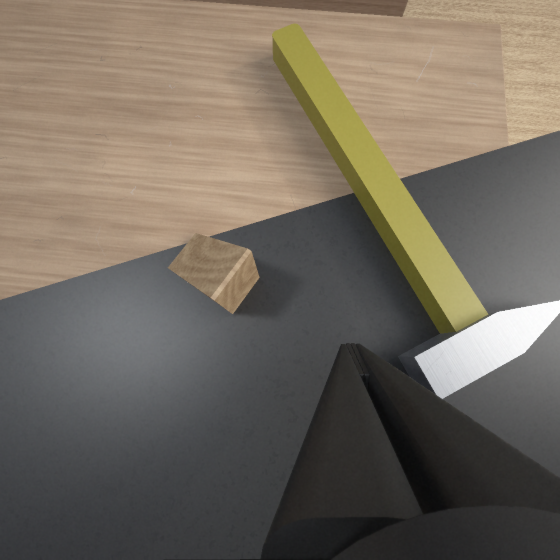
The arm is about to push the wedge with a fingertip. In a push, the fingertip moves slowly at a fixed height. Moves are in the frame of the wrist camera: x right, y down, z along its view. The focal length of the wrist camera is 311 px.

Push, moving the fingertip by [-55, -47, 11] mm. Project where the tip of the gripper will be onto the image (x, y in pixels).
[223, 251]

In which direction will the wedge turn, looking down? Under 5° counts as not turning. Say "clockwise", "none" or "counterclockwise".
counterclockwise
